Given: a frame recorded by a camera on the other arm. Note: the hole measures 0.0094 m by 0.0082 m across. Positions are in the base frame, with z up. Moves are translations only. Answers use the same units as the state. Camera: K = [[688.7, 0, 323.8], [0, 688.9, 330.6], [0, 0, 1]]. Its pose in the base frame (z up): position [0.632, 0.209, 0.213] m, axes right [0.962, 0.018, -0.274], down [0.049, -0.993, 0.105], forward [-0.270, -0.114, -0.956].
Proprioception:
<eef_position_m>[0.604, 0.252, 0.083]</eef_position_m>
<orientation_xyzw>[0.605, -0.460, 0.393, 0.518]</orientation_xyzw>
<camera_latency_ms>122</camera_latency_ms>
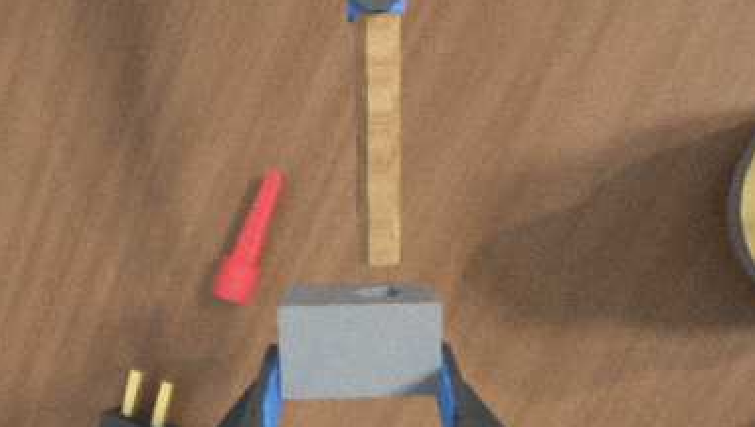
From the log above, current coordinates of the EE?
[0.604, 0.252, 0.083]
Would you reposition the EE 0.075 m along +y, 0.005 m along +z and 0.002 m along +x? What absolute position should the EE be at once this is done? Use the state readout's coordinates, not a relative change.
[0.606, 0.327, 0.088]
